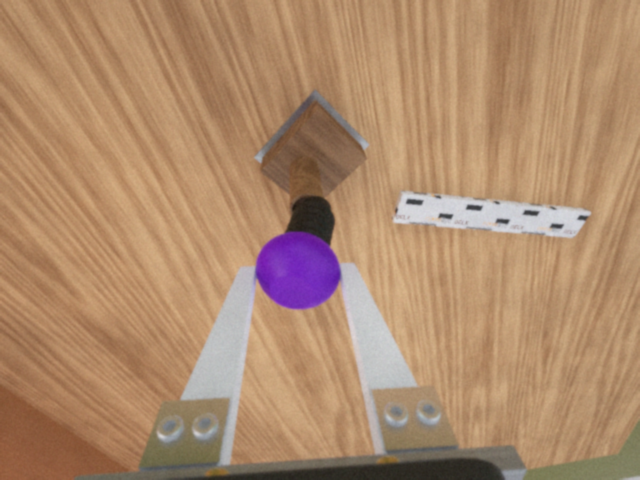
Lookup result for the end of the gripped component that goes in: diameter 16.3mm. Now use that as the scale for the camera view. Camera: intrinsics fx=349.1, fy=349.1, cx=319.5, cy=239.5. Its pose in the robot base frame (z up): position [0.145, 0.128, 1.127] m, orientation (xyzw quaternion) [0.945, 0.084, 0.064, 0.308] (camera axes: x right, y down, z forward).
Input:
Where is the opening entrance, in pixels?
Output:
(307, 209)
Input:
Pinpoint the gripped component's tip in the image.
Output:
(316, 208)
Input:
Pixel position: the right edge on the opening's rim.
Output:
(322, 208)
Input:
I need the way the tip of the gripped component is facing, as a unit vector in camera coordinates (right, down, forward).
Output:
[0.15, -0.59, 0.80]
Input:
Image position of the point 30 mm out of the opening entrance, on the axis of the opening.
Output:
(309, 241)
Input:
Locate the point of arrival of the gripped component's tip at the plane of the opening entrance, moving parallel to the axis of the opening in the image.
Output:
(316, 204)
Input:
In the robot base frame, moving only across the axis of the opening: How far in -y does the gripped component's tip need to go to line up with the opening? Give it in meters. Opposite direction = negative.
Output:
+0.0040
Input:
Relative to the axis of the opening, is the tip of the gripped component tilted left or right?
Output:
right
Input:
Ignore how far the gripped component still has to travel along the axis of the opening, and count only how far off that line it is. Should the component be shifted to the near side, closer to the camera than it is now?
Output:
No
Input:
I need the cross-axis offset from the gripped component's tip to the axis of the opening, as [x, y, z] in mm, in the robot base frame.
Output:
[-4.4, -4.0, 0.0]
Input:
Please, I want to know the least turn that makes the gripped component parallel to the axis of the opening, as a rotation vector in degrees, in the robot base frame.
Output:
[-2, 12, 0]
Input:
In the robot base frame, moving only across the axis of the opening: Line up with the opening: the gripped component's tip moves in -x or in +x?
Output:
-x
